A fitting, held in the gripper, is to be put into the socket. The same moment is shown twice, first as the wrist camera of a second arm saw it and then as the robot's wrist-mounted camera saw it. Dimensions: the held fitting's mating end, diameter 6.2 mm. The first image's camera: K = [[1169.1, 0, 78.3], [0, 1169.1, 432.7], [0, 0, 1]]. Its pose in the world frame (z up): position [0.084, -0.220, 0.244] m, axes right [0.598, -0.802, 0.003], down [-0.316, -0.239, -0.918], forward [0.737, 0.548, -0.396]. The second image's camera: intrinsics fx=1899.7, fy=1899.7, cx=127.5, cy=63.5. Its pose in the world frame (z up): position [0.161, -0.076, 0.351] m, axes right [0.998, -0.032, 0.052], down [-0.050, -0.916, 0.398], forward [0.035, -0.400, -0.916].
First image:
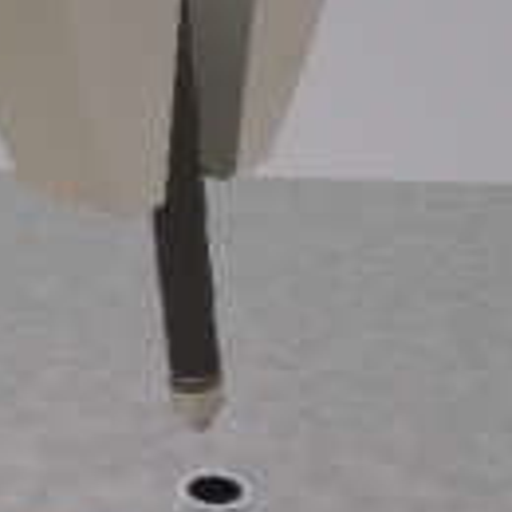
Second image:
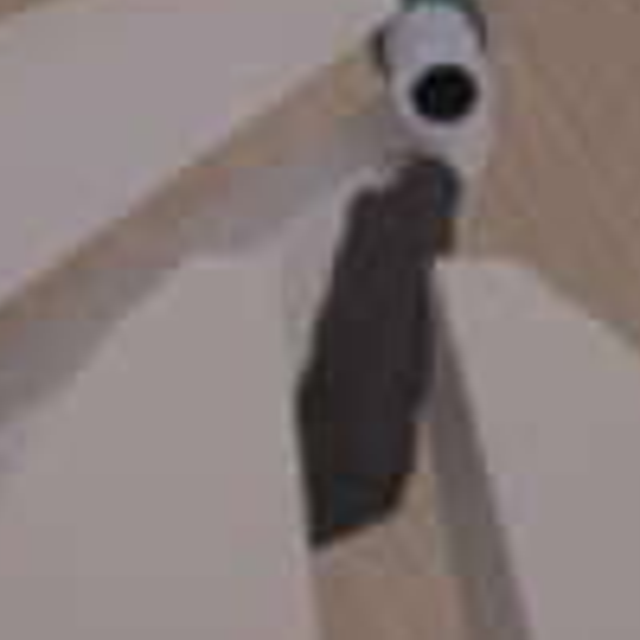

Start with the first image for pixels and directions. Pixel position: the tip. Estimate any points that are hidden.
[200, 424]
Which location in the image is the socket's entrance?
[214, 489]
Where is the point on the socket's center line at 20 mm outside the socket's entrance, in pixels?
[224, 343]
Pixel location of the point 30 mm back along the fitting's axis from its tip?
[176, 195]
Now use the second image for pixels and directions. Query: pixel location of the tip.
[417, 144]
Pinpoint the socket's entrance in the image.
[444, 94]
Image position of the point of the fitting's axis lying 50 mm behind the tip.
[344, 462]
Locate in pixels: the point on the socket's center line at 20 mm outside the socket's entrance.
[472, 195]
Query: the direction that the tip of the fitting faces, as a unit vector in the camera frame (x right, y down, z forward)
[0.24, -0.42, 0.87]
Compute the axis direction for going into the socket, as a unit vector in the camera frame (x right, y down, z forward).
[0.02, -0.45, 0.89]
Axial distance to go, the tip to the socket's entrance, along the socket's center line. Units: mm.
11 mm
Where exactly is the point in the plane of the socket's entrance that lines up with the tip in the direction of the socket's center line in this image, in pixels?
[404, 92]
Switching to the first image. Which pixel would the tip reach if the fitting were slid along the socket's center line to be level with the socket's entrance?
[195, 502]
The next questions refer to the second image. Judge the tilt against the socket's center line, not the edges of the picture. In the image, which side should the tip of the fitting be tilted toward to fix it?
Left
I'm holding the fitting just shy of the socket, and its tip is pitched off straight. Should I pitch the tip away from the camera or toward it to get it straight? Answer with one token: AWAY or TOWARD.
TOWARD
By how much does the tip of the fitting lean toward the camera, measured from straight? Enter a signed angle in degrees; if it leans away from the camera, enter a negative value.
-4°
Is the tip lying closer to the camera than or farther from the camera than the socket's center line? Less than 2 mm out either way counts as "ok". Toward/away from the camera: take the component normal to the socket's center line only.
ok
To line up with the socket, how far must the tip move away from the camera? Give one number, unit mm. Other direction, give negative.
1
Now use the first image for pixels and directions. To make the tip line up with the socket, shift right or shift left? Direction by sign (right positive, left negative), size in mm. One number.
2
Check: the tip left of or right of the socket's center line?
left
